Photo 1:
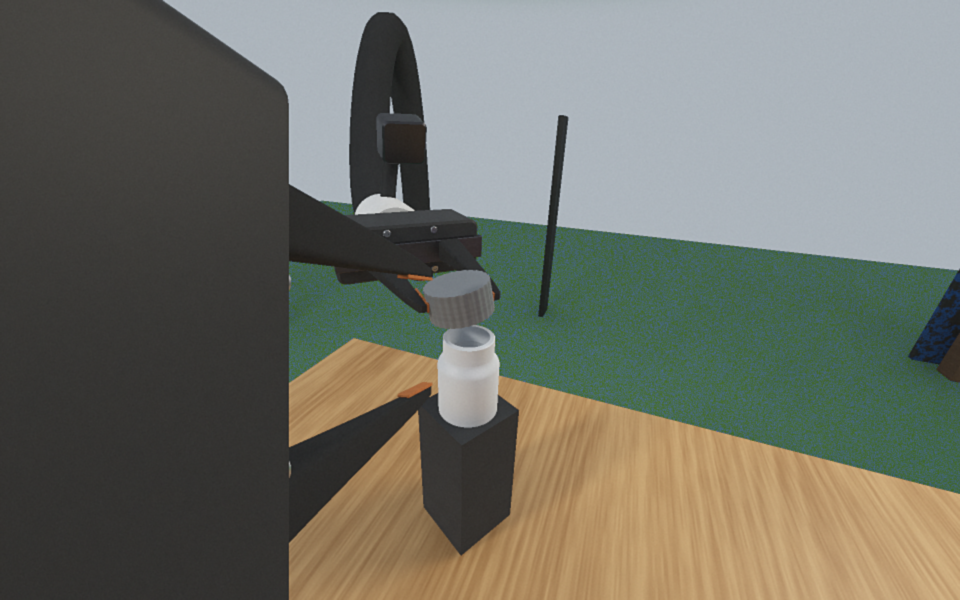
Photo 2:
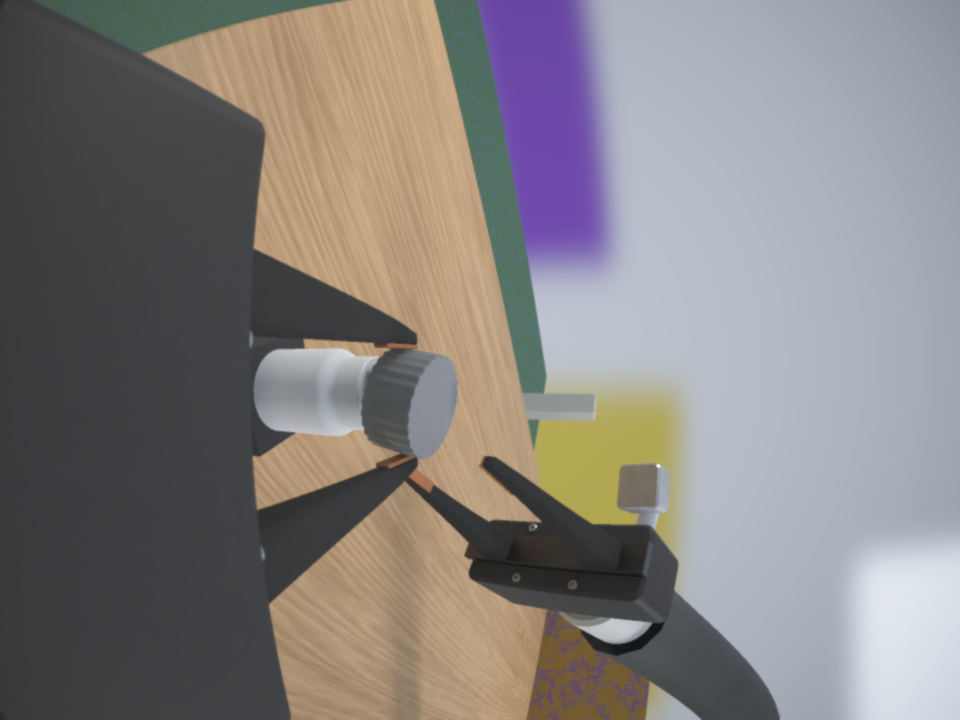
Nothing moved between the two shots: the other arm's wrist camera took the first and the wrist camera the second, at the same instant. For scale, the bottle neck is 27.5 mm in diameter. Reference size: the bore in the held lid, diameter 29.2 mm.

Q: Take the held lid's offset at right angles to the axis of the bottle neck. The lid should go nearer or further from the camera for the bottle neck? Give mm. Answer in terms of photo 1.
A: Nearer, 7.8 mm.
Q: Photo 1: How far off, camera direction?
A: 7.8 mm too far from the camera.
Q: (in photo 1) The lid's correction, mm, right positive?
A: 3.6 mm
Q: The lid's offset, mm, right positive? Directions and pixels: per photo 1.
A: -3.6 mm
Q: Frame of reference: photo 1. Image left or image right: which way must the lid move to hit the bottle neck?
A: Image right
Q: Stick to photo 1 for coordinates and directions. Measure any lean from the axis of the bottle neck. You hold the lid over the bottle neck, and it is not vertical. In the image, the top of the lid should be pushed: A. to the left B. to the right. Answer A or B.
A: B
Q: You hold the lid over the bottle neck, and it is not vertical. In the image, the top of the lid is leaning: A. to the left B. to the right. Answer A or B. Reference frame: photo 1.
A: A
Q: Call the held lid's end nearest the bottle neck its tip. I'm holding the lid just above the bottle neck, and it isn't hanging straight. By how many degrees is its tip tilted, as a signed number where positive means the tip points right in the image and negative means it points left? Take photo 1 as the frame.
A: 10.7°
